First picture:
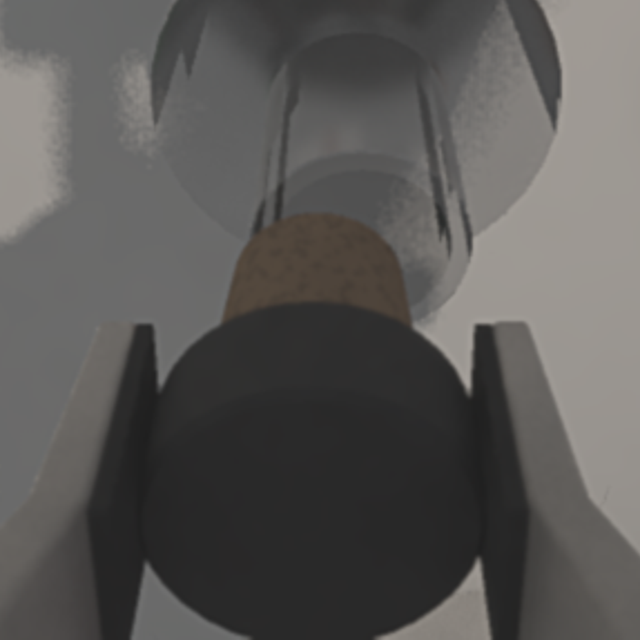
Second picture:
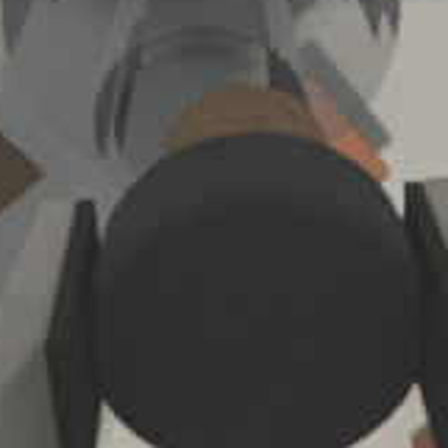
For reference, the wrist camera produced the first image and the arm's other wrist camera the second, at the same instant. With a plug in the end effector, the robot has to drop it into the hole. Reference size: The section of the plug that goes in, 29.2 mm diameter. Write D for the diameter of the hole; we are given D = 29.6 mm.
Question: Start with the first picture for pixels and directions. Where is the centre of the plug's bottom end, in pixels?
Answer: [318, 284]

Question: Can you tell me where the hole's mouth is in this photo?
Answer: [361, 247]

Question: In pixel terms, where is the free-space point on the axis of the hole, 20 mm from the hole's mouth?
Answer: [364, 331]

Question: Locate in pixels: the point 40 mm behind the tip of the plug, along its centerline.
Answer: [312, 502]

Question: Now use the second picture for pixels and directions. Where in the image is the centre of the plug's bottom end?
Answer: [246, 159]

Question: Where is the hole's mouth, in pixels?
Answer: [202, 125]

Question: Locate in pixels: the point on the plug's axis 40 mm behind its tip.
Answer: [258, 325]

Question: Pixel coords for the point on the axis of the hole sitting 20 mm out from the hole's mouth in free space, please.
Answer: [202, 188]

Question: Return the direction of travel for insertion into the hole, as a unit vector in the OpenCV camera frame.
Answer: [-0.06, -0.37, 0.93]

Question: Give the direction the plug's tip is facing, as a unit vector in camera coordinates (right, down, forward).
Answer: [-0.06, -0.37, 0.93]

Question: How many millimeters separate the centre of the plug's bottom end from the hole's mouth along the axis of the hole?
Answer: 10.5 mm

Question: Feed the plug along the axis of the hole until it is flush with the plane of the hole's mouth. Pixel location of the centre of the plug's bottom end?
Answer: [243, 128]

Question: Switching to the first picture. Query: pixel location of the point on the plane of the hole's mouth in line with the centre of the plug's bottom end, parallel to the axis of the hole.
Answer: [319, 242]

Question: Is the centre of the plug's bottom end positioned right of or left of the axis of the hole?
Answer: left
